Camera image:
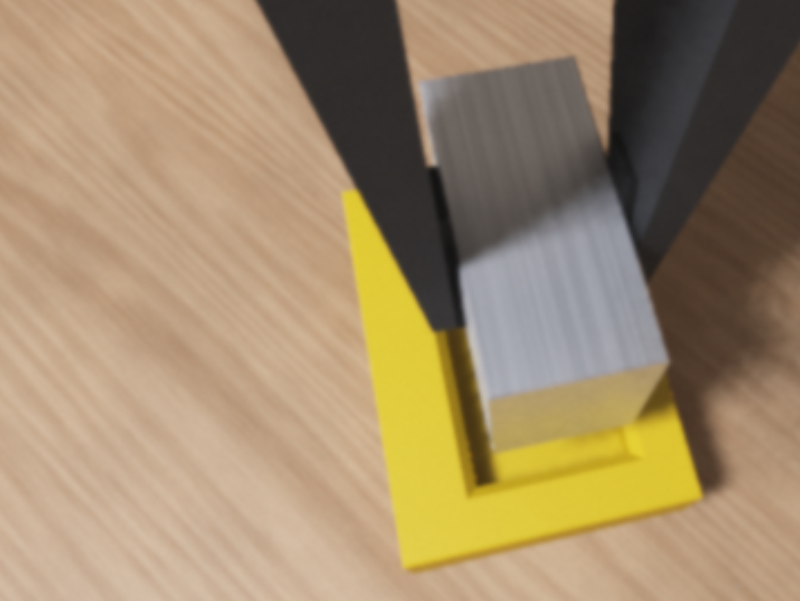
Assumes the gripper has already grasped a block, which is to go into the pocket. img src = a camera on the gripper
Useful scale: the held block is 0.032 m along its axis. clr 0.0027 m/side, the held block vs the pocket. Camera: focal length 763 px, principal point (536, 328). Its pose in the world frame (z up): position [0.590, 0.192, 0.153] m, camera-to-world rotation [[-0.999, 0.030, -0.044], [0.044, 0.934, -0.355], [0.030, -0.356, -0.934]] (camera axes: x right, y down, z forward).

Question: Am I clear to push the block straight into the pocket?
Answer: Yes. It's lined up and straight, so push it straight in.

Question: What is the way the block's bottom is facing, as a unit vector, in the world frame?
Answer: [0.00, 0.01, -1.00]

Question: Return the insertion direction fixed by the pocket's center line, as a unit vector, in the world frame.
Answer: [0.00, 0.00, -1.00]

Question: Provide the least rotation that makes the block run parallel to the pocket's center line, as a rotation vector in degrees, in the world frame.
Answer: [0, 0, 0]

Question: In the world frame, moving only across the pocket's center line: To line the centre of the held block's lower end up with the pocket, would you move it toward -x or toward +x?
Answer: +x

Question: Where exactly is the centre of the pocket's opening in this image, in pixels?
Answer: (521, 329)

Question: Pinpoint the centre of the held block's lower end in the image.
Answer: (529, 304)

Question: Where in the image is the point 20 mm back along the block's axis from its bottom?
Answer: (533, 251)

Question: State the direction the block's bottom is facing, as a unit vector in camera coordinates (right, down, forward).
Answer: [-0.03, 0.36, 0.93]

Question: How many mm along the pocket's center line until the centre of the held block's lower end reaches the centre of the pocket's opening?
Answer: 14.1 mm

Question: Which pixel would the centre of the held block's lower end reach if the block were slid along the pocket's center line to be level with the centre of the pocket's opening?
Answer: (528, 332)

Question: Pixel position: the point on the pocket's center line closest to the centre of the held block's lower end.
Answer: (522, 300)
